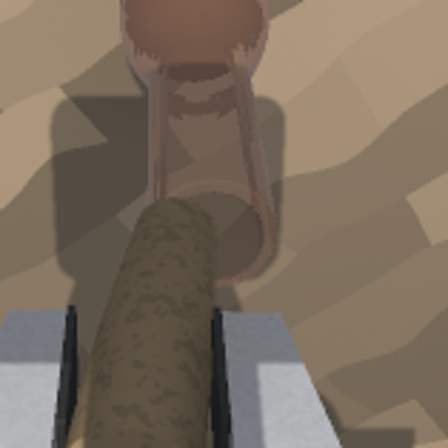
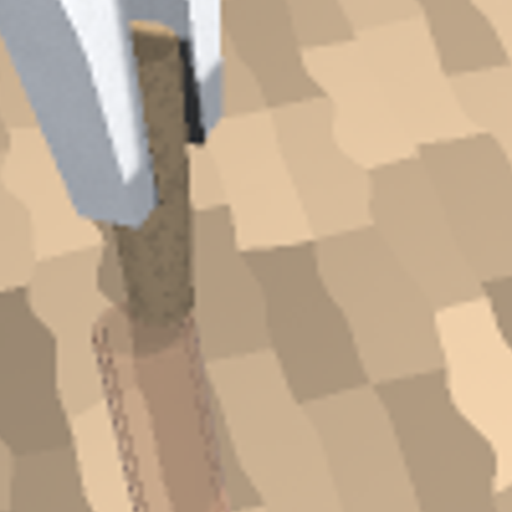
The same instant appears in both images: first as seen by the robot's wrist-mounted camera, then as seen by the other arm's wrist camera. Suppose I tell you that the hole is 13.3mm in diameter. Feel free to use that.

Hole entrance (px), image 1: (212, 237)
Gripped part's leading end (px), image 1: (175, 232)
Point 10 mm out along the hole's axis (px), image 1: (215, 281)
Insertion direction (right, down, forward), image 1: [0.02, -0.57, 0.82]
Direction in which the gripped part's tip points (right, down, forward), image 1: [0.13, -0.56, 0.82]
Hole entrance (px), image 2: (143, 327)
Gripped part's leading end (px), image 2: (162, 306)
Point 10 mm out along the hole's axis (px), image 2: (133, 278)
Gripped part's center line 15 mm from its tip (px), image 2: (152, 226)
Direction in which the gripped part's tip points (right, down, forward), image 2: [0.06, 0.73, 0.68]
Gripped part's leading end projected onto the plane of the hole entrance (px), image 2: (162, 309)
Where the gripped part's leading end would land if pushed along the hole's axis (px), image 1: (175, 229)
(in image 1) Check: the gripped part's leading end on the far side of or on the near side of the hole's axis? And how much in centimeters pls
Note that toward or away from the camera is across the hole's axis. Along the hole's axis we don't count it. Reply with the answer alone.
Near side, 0.15 cm
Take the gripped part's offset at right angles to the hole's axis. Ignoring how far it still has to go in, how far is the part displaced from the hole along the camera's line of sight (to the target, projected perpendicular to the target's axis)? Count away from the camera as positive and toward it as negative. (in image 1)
-1.5 mm
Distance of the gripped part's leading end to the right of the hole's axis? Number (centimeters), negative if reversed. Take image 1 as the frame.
-0.46
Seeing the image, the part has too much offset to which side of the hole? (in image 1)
The left
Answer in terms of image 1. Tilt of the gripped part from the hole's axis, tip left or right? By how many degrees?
Right, 6°
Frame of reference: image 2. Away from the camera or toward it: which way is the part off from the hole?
away
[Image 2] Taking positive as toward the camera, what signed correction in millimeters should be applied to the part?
+3.2 mm
